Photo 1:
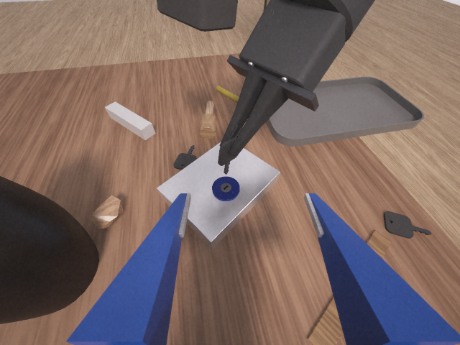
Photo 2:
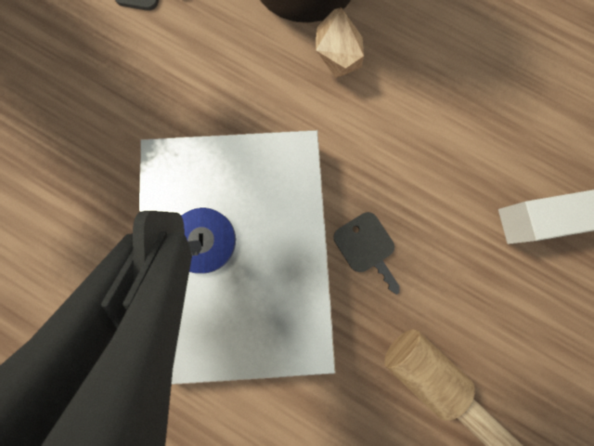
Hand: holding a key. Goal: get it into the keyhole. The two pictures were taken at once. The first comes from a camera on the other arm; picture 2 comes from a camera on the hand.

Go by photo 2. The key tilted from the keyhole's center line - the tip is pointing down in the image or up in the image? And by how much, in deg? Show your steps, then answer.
Tip at (199, 247)
30 mm back along its center line: (166, 255)
If it were straight, that would be at (168, 240)
The difference has a component of 14.9 px down in the image
At about 3.33 px/mm, that's 14.9 / 3.33 = 4.5 mm
Its tail end leans asin(4.5 / 30) = 9° that way, so its tip points up in the image
Answer: up, 9°
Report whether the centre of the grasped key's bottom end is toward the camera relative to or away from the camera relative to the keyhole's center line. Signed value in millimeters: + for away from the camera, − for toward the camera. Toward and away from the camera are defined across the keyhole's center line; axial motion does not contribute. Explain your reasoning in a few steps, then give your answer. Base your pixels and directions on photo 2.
Photo 2: tip at (199, 247), keyhole at (201, 240)
Photo 1: tip at (226, 173), keyhole at (225, 187)
Let g be the gap along the axis, d the offset away from photo 2's camera, and s the offset downward in photo 2
s ≈ 3.2 mm
In photo 2 it looks -0.3 mm out along the axis: 0.31 g + 0.95 d - 0.03 s = -0.3
In photo 1 it looks 14.5 mm out along the axis: 0.55 g - 0.74 d + 0.39 s = 14.5
Solving: g = 16.5 mm, d = -5.6 mm
Answer: -5.6
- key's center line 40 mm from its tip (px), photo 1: (231, 144)
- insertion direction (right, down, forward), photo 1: [-0.01, 0.61, 0.79]
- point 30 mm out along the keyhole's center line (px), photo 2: (175, 232)
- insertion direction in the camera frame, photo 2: [-0.01, 0.15, 0.99]
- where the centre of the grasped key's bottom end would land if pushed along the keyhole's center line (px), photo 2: (210, 249)
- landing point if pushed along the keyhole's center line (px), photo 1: (226, 182)
